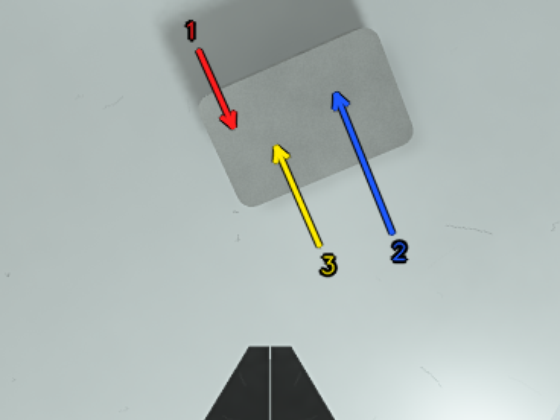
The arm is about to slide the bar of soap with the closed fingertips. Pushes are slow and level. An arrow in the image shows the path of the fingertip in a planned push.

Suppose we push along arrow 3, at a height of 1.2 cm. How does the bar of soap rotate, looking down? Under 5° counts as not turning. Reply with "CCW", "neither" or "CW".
CW
